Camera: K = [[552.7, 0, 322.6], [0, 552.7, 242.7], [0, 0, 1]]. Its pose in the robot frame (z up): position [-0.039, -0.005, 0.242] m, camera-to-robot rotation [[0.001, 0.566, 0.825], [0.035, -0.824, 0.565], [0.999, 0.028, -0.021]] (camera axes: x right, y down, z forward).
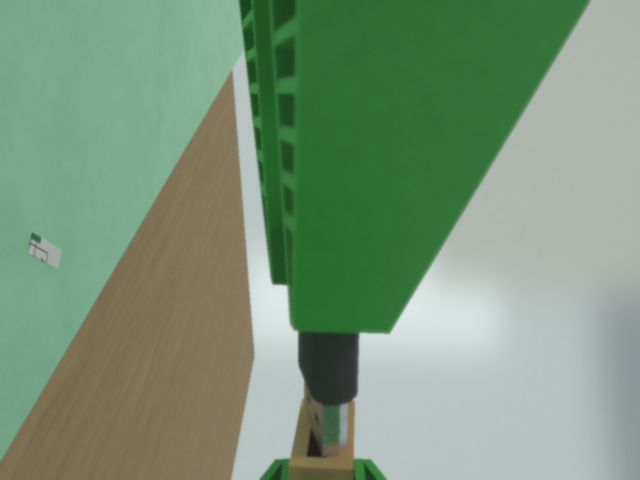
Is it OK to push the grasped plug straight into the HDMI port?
No. Twist the grasped plug 17° clockwise, as seen from its rear end. Then guide it straight in.

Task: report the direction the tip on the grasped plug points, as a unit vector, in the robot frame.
[0.76, -0.65, 0.01]

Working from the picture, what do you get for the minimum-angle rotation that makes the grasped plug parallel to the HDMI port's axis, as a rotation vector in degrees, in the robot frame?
[0, 0, 0]
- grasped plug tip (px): (325, 429)
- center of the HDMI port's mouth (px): (325, 430)
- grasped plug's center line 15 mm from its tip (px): (326, 346)
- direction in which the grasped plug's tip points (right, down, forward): [-0.01, 0.97, 0.26]
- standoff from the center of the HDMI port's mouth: 0.2 mm
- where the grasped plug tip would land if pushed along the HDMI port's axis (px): (325, 430)
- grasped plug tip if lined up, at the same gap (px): (325, 429)
